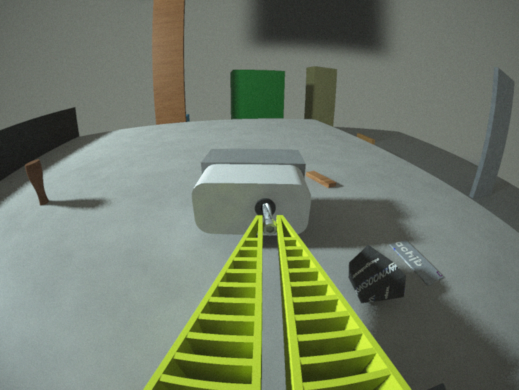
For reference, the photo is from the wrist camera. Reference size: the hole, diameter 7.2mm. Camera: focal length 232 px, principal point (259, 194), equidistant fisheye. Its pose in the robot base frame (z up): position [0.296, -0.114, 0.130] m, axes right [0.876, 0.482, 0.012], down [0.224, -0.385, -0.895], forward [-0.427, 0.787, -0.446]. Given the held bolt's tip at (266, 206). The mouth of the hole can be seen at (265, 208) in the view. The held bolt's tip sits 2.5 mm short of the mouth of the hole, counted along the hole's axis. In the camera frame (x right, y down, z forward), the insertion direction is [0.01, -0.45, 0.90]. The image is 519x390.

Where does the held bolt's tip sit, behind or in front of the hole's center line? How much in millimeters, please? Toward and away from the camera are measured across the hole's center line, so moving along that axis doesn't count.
in front, 3.1 mm

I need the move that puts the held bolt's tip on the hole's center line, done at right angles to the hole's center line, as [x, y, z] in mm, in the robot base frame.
[-0.7, -0.4, -3.2]

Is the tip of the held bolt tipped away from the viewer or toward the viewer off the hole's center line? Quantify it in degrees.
away, 6.7°

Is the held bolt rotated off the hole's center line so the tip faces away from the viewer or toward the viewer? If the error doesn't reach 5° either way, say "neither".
away

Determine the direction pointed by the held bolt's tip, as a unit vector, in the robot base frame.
[-0.51, 0.85, -0.12]

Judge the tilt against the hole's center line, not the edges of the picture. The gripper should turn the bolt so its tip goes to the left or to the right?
So the tip goes to the right.

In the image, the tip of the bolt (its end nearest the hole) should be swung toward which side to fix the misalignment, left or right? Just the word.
right
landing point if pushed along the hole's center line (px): (266, 205)
